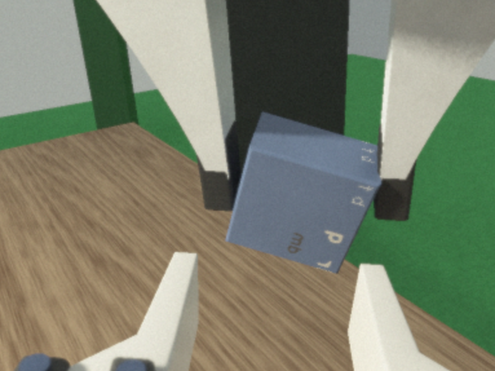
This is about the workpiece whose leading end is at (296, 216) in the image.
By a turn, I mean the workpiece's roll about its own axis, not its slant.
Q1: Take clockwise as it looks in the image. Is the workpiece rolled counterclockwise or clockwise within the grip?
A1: Clockwise

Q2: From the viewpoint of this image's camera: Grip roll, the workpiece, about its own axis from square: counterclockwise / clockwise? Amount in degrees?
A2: 17° clockwise

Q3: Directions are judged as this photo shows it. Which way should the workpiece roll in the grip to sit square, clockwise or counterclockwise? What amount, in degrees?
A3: 17° counterclockwise

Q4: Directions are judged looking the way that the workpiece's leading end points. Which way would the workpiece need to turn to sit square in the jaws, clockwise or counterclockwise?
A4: Clockwise
